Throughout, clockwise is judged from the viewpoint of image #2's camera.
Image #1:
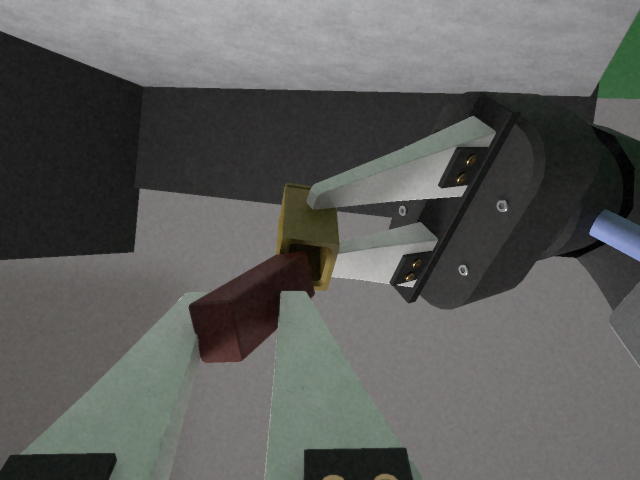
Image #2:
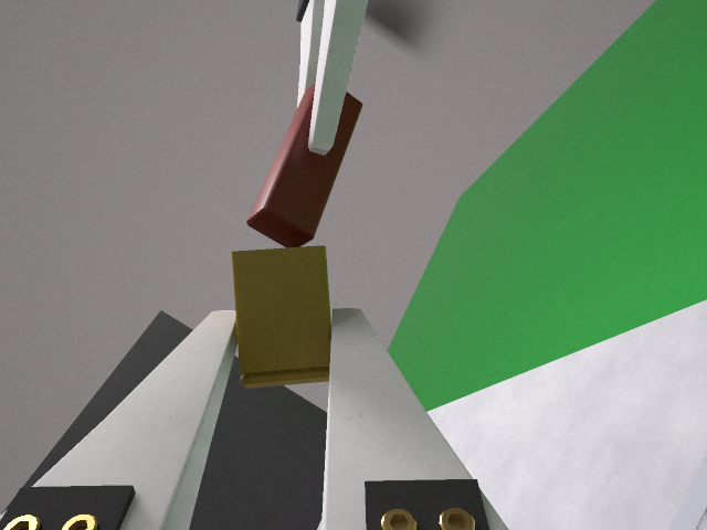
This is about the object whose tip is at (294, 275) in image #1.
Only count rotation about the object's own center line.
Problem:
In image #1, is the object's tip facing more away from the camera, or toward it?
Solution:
away
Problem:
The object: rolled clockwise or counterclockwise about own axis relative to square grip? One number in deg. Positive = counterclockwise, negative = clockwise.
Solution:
-11
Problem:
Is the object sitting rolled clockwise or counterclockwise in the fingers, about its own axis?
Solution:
clockwise
